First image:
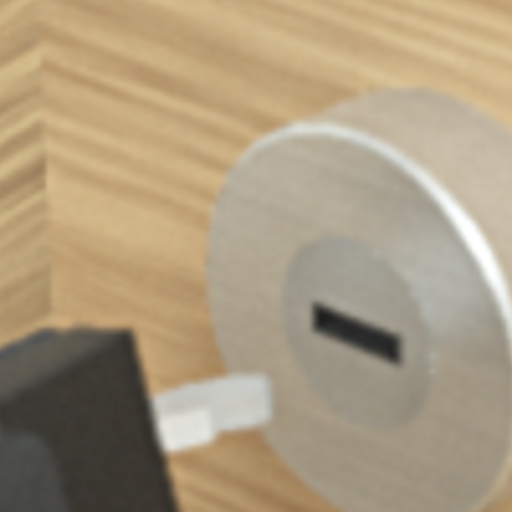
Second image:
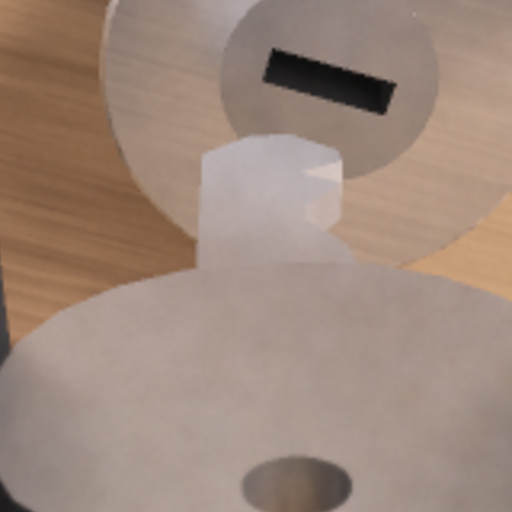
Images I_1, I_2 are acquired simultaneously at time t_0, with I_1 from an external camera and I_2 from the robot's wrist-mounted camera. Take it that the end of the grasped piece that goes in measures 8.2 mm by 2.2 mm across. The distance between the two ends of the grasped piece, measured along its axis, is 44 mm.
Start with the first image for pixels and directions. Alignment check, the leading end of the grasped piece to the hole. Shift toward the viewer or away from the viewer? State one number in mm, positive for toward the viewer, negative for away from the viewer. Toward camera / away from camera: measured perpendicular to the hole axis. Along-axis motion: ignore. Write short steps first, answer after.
The first image: tip at [257, 391], hole at [356, 333]
The second image: tip at [271, 152], hole at [329, 82]
Let g be the gap along the axis, d the offset away from the first image's camera, and s the offset downward in the first image
s ≈ 0.5 mm
In the first image it looks 7.8 mm out along the axis: 0.75 g + 0.66 d = 7.8
In the second image it looks -3.9 mm across the axis (right is positive): -0.97 d + 0.24 s = -3.9
Solving: g = 6.8 mm, d = 4.1 mm
Answer: +4.1
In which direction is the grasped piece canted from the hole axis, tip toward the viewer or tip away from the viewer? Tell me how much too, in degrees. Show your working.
Tip at [257, 391]
10 mm back along its center line: [152, 430]
If it were straight, that would be at [152, 443]
The difference has a component of 4.9 px toward the viewer
At about 9.32 px/mm, that's 4.9 / 9.32 = 0.5 mm
Its tail end leans asin(0.5 / 10) = 3° that way, so its tip points away from the viewer
Answer: Away, 3°
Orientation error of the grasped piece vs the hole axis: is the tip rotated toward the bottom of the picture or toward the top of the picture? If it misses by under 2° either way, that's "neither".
Down
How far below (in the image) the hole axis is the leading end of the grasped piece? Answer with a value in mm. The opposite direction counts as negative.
+0.5
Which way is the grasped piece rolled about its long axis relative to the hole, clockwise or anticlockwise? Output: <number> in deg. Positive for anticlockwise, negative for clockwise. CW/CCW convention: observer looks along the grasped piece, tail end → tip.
+18
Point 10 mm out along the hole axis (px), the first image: [255, 383]
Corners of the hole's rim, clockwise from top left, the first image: [311, 299], [402, 336], [402, 367], [312, 331]
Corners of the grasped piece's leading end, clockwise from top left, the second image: [250, 135], [291, 134], [291, 168], [251, 169]
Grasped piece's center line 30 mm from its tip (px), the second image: [288, 396]
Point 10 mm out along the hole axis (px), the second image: [334, 147]
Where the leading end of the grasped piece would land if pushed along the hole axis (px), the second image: [271, 108]
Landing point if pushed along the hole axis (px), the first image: [324, 357]
